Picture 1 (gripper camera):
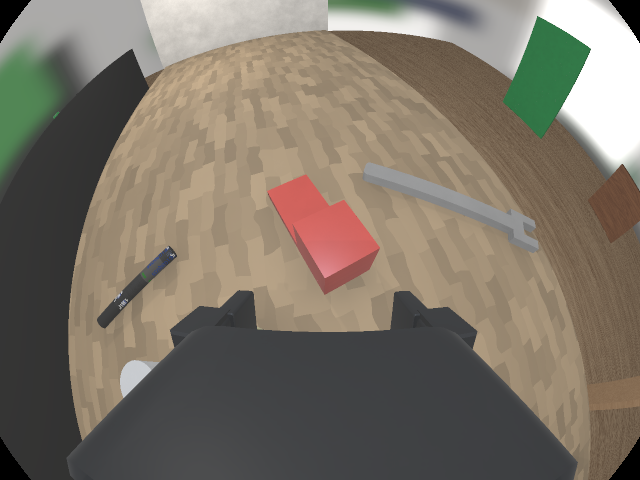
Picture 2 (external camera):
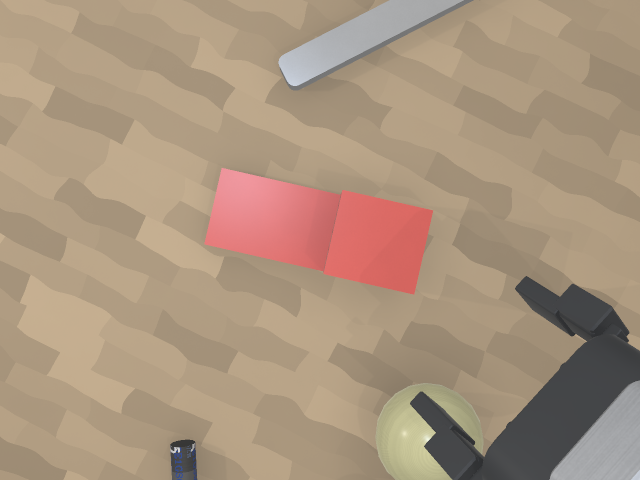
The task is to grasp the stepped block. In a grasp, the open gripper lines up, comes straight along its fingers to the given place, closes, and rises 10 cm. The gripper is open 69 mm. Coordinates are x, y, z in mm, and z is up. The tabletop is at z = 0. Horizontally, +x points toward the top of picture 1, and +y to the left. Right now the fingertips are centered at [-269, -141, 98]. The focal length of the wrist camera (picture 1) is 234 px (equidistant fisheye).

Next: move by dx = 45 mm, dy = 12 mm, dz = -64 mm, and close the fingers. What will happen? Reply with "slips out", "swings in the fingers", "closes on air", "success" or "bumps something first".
bumps something first

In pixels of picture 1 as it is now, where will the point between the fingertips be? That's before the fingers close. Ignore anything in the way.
[309, 272]

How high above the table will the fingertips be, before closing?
34 mm

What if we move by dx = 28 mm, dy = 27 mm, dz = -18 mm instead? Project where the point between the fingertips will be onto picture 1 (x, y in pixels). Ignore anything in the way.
[279, 274]

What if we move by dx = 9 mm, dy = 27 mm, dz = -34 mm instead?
[281, 309]
